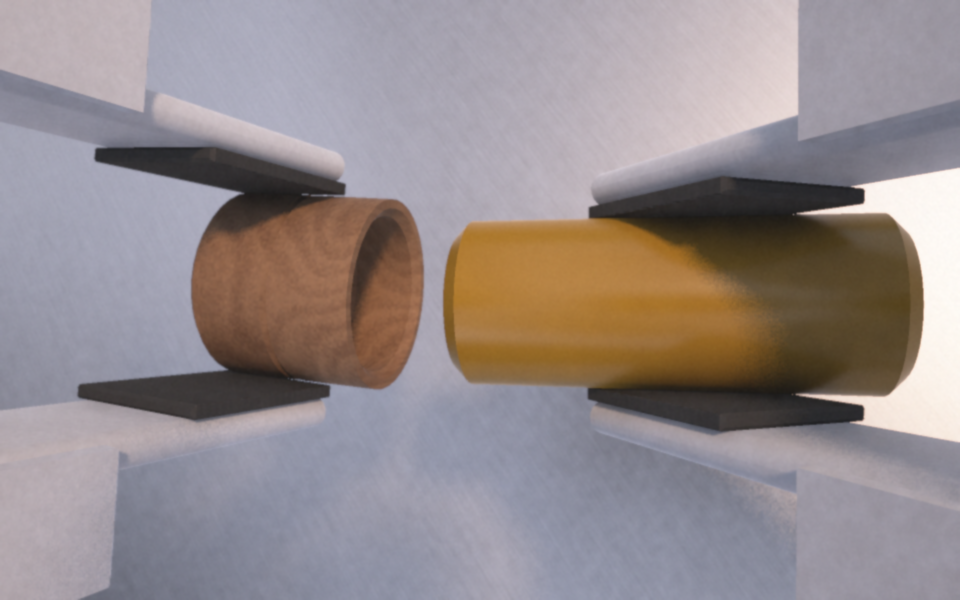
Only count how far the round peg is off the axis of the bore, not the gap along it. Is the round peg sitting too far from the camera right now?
No
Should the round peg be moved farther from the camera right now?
Yes
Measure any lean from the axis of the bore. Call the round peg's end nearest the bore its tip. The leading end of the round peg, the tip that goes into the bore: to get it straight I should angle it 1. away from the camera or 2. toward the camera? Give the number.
1
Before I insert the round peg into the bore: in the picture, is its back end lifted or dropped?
Lifted
